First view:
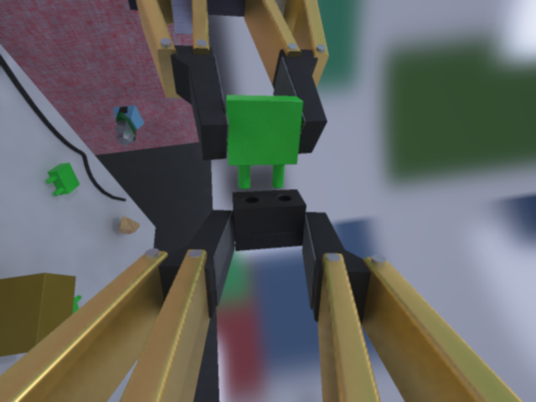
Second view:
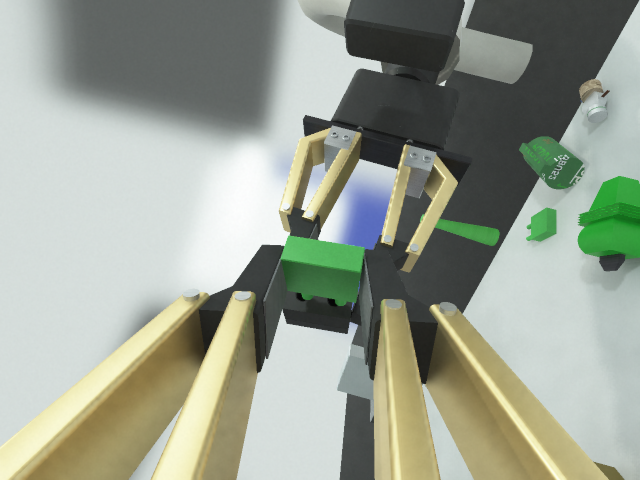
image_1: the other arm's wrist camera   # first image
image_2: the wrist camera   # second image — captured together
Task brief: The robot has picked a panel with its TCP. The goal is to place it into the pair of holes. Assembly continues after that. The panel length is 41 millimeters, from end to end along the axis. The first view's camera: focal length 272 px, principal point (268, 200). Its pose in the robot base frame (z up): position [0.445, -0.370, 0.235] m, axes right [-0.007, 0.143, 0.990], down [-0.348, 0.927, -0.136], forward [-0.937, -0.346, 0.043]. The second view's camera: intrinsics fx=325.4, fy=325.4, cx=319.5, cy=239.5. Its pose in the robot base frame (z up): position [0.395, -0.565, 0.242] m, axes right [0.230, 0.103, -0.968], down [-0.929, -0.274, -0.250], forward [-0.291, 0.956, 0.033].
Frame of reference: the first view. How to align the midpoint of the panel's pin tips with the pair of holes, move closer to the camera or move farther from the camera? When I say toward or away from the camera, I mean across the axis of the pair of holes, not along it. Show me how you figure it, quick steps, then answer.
The first view: tip at (261, 186), pair of holes at (267, 198)
The second view: tip at (324, 298), pair of holes at (318, 297)
Let g be the gap along the axis, d the offset away from the first view's camera, and s the offset to the right in the first view
s ≈ -3.4 mm
In the first view it looks 5.5 mm out along the axis: 0.89 g + 0.46 d + 0.01 s = 5.5
In the second view it looks -0.6 mm out along the axis: 0.39 g - 0.86 d + 0.34 s = -0.6
Solving: g = 5.3 mm, d = 1.8 mm
=> closer

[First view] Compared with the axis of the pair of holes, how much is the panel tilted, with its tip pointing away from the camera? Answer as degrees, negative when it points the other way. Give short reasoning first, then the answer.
If it were straight, the panel would be seen about 65° from end-on
It's seen about 64° from end-on
Its rear end leans 65 - 64 = 1° closer to the camera, so its tip points farther from the camera
=> 1

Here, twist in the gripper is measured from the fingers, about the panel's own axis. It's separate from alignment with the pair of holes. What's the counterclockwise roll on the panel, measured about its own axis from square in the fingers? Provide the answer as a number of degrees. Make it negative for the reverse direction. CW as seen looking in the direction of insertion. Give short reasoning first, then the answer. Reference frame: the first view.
Across its tip, its midline runs from (238, 187) to (283, 186)
Square in the fingers, that would run from (238, 188) to (282, 184)
So it's rolled about 8° clockwise
=> -8

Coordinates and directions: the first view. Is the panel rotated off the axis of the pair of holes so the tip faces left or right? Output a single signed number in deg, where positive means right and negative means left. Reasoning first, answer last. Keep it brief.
Tip at (261, 186)
30 mm back along its center line: (262, 124)
If it were straight, that would be at (261, 123)
The difference has a component of 1.0 px right
At about 2.33 px/mm, that's 1.0 / 2.33 = 0.4 mm
Its rear end leans asin(0.4 / 30) = 1° that way, so its tip points left
=> -1

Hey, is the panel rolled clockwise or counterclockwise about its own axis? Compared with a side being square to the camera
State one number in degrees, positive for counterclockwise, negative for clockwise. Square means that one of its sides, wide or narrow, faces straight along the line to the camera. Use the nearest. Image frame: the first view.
7

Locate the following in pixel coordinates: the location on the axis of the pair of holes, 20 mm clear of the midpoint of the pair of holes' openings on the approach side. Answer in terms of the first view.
(269, 159)

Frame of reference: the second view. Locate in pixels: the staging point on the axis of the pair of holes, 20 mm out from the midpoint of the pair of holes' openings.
(318, 279)

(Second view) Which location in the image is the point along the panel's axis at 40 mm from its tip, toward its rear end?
(323, 253)

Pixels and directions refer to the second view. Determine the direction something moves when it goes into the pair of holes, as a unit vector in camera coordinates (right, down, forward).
[0.02, 0.54, 0.84]

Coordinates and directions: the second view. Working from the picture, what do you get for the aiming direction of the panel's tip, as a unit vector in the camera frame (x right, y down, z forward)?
[0.02, 0.57, 0.82]

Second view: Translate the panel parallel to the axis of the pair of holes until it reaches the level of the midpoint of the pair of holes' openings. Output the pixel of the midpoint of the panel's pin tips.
(324, 302)

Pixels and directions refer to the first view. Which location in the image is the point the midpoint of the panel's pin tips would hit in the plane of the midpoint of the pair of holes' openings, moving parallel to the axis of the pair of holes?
(261, 196)
